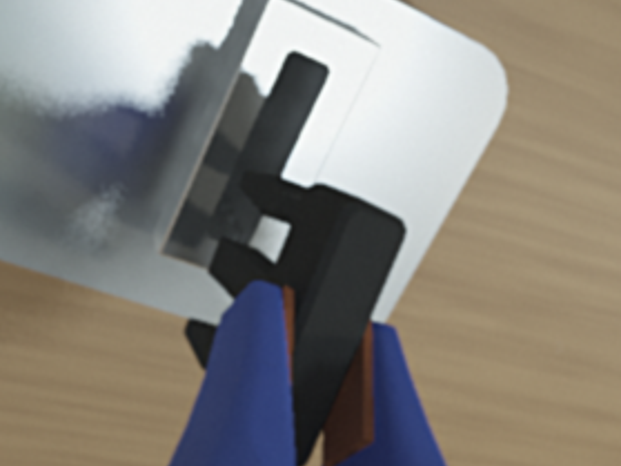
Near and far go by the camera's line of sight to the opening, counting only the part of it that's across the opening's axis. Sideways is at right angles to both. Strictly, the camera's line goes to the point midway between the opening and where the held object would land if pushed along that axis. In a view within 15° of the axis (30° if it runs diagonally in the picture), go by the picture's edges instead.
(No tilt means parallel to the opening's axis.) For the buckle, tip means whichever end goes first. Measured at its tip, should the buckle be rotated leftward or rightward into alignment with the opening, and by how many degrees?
Rightward, 10.3°
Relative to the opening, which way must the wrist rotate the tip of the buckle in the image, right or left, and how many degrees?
Right, 10.3 degrees
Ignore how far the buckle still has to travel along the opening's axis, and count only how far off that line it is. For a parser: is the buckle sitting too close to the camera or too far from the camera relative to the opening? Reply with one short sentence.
It is too far from the camera.
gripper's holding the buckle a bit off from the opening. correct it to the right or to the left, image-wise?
to the right
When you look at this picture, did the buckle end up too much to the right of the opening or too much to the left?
left
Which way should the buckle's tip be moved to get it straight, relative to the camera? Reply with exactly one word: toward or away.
toward
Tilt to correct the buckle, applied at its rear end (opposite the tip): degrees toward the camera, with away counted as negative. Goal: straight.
-5.5°
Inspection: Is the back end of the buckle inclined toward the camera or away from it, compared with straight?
The back end is inclined 5.5° toward the camera.
